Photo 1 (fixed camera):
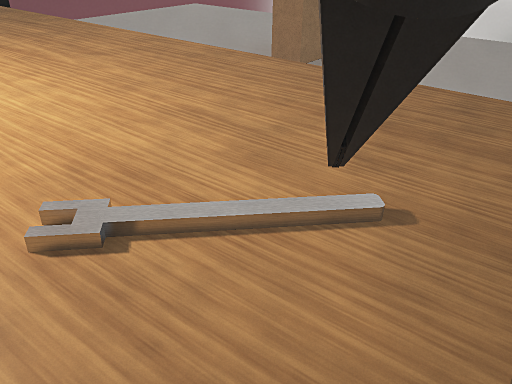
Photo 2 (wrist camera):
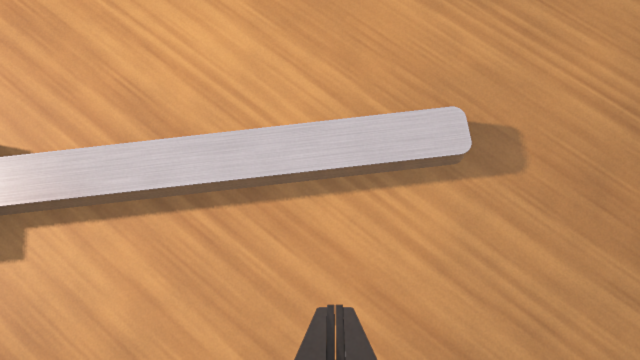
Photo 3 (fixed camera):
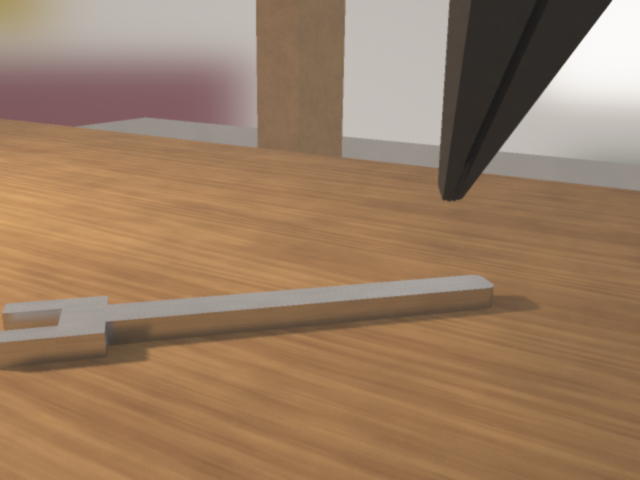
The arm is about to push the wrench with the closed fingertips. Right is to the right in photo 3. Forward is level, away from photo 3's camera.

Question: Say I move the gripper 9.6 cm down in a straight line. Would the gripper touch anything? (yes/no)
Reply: yes
